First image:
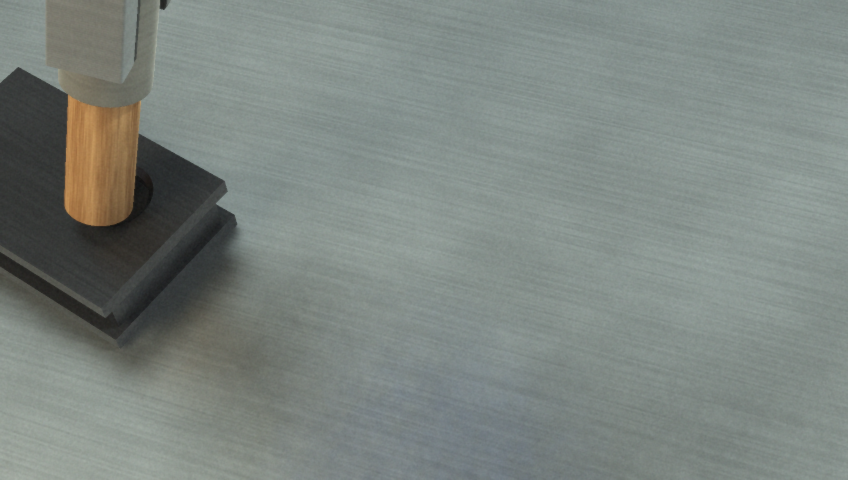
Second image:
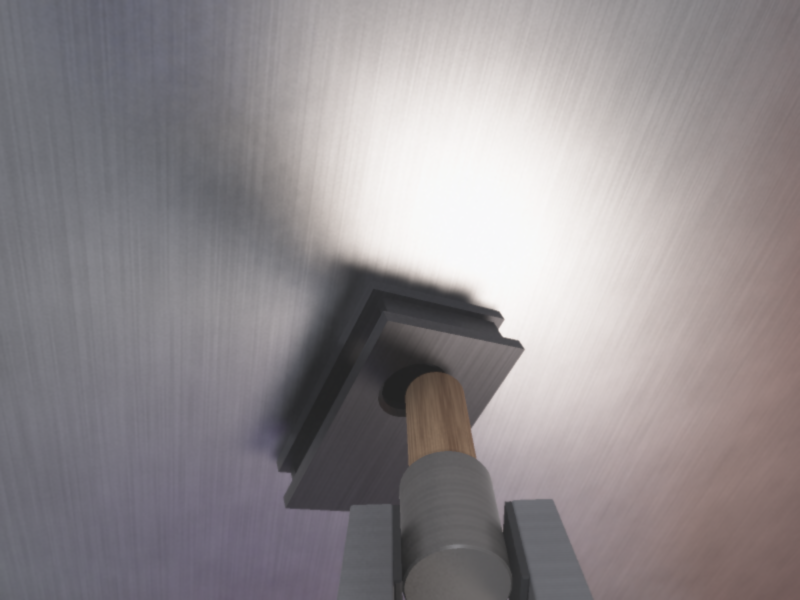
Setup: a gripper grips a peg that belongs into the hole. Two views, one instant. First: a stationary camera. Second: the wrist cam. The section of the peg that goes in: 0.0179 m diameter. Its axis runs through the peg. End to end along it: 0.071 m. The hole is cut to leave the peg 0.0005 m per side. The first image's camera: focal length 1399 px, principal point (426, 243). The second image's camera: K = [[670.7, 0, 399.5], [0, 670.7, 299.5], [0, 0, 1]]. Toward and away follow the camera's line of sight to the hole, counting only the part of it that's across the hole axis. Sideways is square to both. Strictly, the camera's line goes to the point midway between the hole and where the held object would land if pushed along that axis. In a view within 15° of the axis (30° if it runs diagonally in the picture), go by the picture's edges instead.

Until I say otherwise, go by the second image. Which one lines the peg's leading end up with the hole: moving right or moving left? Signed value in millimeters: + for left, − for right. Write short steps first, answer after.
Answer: Tip at (434, 397), hole at (413, 390)
Gap along the axis ≈ 3.2 mm
Pushed straight in, it lands at (431, 390)
Its miss has a component of 16.8 px right
Scale that way ≈ 3.28 px/mm
Offset = 16.8 / 3.28 = 5.1 mm
=> 5.1
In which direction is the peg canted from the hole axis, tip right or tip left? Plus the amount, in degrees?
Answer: 10° right
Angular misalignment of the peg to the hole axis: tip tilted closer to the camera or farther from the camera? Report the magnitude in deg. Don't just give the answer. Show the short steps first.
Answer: If it were straight, the peg would be seen about 50° from end-on
It's seen about 34° from end-on
Its tail end leans 50 - 34 = 16° closer to the camera, so its tip points farther from the camera
=> 16° farther
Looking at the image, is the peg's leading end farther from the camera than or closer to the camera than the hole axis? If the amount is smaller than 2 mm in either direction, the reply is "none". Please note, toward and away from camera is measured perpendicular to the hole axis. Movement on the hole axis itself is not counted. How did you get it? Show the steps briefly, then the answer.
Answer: The second image: tip at (434, 397), hole at (413, 390)
The first image: tip at (98, 204), hole at (112, 194)
Let g be the gap along the axis, d the offset away from the second image's camera, and s the offset to the right in the second image
s ≈ 5.1 mm
In the second image it looks 4.4 mm out along the axis: 0.75 g + 0.66 d - 0.01 s = 4.4
In the first image it looks -4.3 mm across the axis (right is positive): -0.97 d - 0.25 s = -4.3
Solving: g = 3.2 mm, d = 3.1 mm
=> Farther
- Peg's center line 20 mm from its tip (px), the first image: (102, 144)
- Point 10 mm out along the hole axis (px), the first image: (103, 171)
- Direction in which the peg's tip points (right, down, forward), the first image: [-0.19, 0.74, 0.64]
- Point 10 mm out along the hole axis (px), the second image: (423, 414)
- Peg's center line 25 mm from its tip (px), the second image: (441, 449)
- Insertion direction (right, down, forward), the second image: [-0.29, -0.59, 0.76]
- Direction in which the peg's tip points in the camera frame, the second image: [-0.02, -0.43, 0.90]
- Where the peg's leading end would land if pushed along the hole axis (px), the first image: (101, 211)
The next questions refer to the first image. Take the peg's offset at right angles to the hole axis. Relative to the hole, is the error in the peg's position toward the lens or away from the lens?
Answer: Toward the lens
